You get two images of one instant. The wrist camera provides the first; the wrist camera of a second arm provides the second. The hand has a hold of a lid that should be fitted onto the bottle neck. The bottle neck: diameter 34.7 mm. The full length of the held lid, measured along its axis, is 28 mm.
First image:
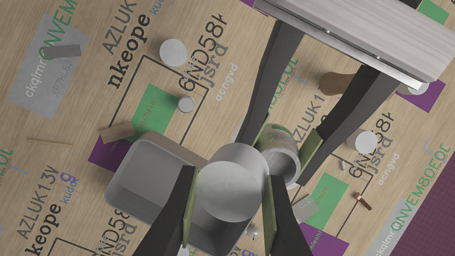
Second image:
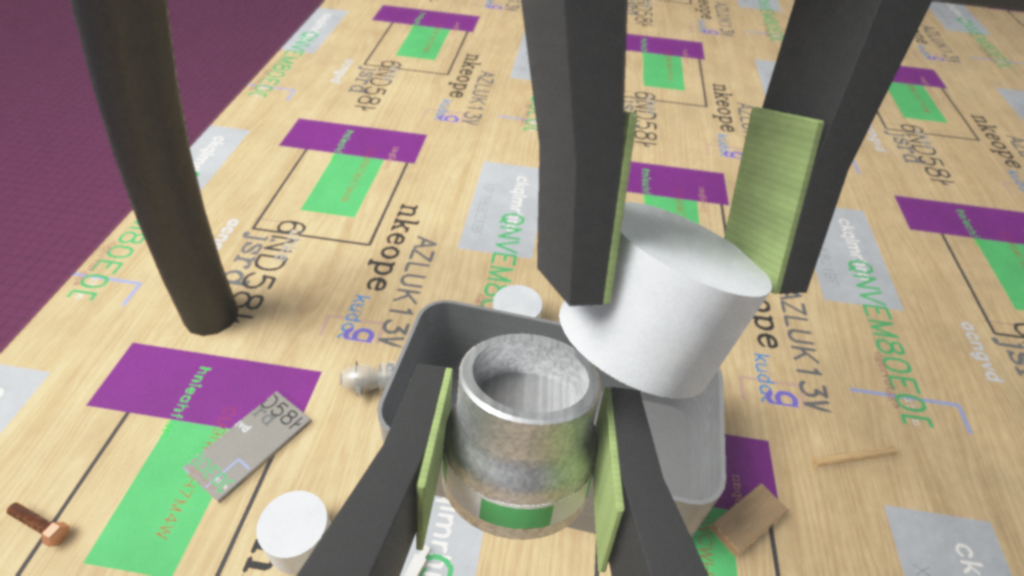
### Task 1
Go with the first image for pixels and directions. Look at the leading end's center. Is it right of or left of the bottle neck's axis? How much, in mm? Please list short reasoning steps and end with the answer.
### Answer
Leading end at (239, 170), bottle neck at (275, 169)
Gap along the axis ≈ 7.4 mm
Pushed straight on, it lands at (239, 164)
Its miss has a component of 35.3 px left
Scale that way ≈ 1.45 px/mm
Offset = 35.3 / 1.45 = 24.3 mm
Answer: Left, 24.3 mm

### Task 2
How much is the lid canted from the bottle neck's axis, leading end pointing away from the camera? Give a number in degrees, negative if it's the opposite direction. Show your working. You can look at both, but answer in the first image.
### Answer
Leading end at (239, 170)
20 mm back along its center line: (231, 185)
If it were straight, that would be at (239, 188)
The difference has a component of 3.2 px closer to the camera
At about 1.39 px/mm, that's 3.2 / 1.39 = 2.3 mm
Its back end leans asin(2.3 / 20) = 7° that way, so its leading end points farther from the camera
Answer: 7

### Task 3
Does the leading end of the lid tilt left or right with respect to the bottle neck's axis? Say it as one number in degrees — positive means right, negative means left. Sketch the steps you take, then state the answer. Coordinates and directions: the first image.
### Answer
Leading end at (239, 170)
20 mm back along its center line: (231, 185)
If it were straight, that would be at (239, 188)
The difference has a component of 7.6 px left
At about 1.67 px/mm, that's 7.6 / 1.67 = 4.6 mm
Its back end leans asin(4.6 / 20) = 13° that way, so its leading end points right
Answer: 13

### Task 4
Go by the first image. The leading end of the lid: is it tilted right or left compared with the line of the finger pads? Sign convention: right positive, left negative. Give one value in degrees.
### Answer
14

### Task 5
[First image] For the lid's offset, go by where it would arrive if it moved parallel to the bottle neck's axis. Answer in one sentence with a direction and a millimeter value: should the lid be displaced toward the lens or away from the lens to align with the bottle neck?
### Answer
It should be displaced 7.2 mm away from the lens.

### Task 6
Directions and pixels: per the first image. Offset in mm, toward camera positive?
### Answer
7.2 mm
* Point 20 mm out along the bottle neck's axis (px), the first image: (279, 187)
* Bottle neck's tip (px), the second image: (530, 372)
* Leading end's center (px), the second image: (633, 342)
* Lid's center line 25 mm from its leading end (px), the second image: (681, 257)
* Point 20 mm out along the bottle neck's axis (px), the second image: (541, 302)
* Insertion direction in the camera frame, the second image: [-0.10, 0.86, 0.50]
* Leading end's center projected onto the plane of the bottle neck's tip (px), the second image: (627, 366)
